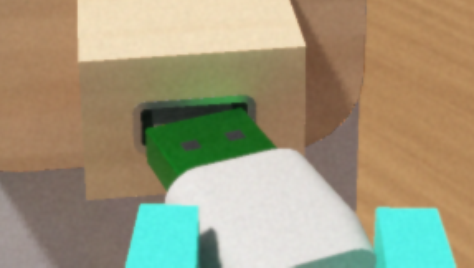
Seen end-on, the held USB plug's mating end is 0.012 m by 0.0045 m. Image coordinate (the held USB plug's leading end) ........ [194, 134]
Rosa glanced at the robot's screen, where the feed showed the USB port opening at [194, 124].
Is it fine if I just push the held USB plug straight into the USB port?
Not yet. Swing the held USB plug's tail end 16 degrees left, pivoting on its leading end. Then slide it straight in.
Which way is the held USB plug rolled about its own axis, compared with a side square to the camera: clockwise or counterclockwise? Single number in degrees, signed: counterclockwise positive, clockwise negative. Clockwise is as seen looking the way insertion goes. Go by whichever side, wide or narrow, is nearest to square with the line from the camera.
-32
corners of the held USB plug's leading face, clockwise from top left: [144, 127], [242, 106], [242, 140], [146, 163]
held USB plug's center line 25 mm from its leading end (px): [288, 255]
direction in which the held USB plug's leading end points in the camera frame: [-0.38, -0.25, 0.89]
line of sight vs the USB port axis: 33 degrees
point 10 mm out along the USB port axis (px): [203, 175]
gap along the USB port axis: 1.9 mm
